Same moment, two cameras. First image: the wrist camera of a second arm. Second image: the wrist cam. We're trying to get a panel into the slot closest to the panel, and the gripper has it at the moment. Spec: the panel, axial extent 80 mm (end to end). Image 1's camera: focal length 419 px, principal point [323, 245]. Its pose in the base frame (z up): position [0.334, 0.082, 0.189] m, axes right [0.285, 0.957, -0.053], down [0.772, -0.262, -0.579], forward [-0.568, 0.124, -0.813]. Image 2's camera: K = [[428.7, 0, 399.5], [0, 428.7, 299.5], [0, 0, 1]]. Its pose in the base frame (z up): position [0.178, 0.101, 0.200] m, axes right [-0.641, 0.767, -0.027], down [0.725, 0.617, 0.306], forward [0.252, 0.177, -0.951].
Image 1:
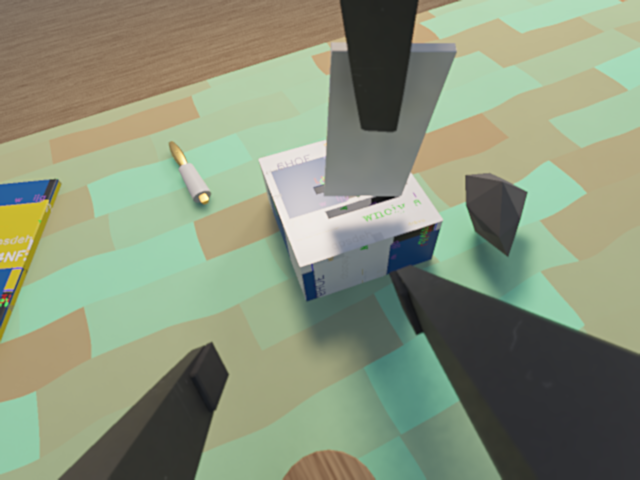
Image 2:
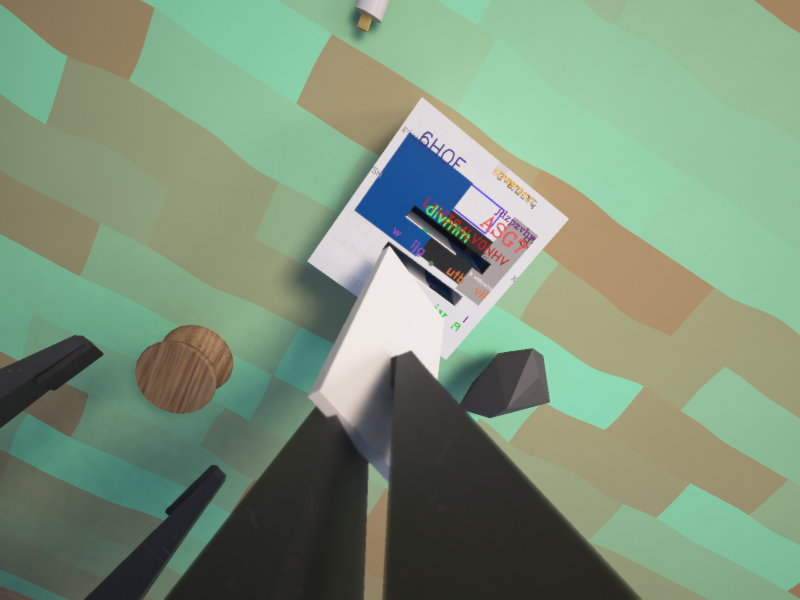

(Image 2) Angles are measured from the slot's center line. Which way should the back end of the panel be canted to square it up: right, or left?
It should be canted right.
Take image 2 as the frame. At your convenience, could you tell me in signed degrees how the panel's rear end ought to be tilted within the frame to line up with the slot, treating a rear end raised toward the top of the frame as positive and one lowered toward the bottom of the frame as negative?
+10°
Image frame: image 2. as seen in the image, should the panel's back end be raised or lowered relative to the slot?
it should be raised.
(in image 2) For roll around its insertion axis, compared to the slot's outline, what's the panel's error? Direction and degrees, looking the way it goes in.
Clockwise 18°
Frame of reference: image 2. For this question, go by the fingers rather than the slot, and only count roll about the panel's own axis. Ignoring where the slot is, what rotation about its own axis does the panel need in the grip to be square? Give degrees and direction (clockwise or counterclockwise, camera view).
14° clockwise
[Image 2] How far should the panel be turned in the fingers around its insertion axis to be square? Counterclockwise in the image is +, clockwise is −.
-14°
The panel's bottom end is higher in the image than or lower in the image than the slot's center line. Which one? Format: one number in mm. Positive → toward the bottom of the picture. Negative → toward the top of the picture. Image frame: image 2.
1
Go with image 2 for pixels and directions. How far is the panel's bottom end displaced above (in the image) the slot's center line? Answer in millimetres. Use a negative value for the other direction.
-1
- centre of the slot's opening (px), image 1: [362, 204]
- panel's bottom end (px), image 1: [362, 192]
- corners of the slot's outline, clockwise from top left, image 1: [324, 211], [395, 189], [400, 196], [328, 219]
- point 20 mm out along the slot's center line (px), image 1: [363, 174]
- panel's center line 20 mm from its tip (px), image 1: [368, 168]
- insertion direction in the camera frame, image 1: [0.05, 0.58, 0.81]
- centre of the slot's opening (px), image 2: [422, 274]
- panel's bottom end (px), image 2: [414, 286]
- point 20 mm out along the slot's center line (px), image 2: [423, 288]
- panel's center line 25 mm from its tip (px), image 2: [404, 320]
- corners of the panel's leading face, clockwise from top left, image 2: [381, 250], [389, 245], [444, 320], [436, 324]
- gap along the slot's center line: 12 mm
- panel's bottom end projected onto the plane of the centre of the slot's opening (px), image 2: [413, 278]
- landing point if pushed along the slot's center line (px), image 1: [362, 209]
